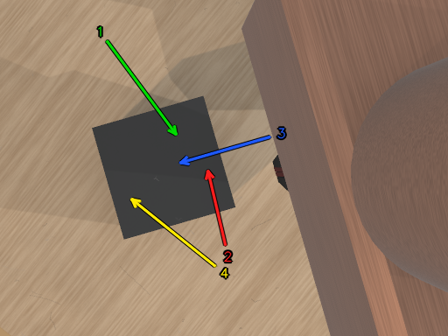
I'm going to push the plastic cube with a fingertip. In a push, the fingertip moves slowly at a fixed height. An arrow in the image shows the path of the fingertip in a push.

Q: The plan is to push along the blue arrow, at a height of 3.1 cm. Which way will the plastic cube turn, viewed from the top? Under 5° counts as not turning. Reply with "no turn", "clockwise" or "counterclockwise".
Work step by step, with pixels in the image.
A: The push goes from (269, 137) to (180, 162).
In the image, it goes mostly left.
The center of mass is at (164, 167).
The push's line passes through the center of mass.
Pushing left, through the center of mass, slides it with almost no turn.
Answer: no turn
